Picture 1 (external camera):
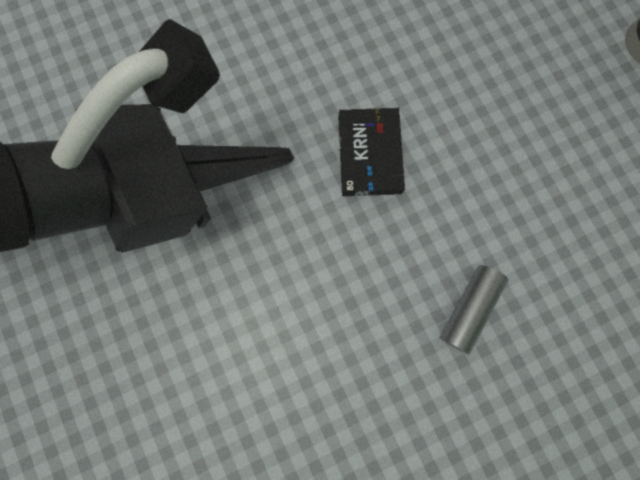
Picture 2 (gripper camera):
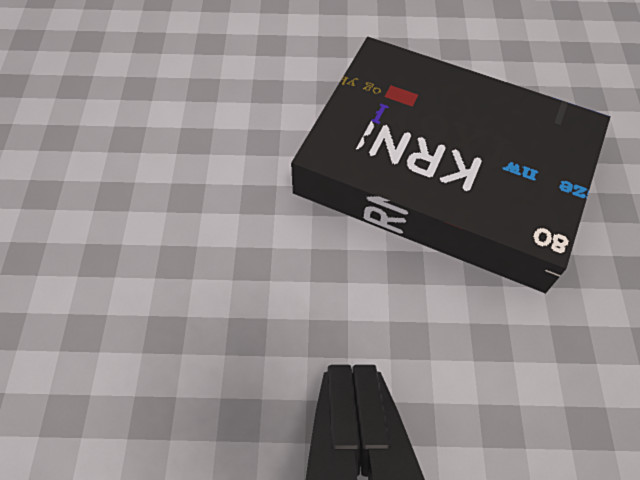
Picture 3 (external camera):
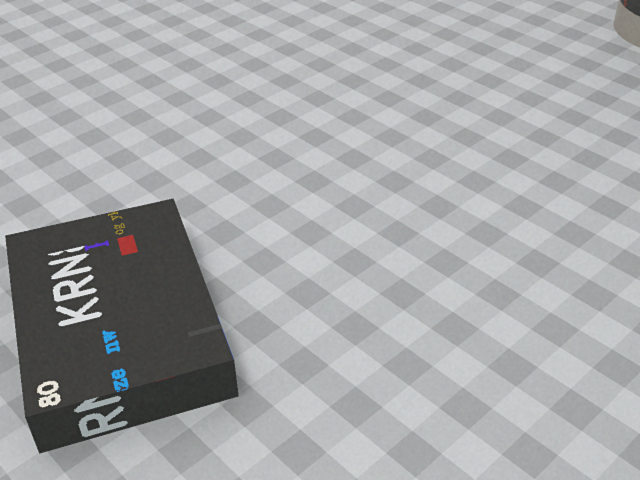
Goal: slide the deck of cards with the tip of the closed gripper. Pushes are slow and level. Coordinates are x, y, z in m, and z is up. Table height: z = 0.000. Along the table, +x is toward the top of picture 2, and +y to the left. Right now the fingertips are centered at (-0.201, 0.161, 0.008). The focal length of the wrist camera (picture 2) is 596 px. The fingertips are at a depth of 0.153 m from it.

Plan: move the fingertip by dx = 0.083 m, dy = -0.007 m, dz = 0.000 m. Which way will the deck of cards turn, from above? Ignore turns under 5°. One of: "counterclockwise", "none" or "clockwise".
clockwise

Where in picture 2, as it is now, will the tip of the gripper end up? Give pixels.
(365, 125)

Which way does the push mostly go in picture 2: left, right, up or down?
up

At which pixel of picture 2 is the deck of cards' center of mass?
(449, 155)

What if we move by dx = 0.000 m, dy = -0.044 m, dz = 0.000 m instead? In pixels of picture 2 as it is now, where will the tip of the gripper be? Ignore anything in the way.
(520, 377)
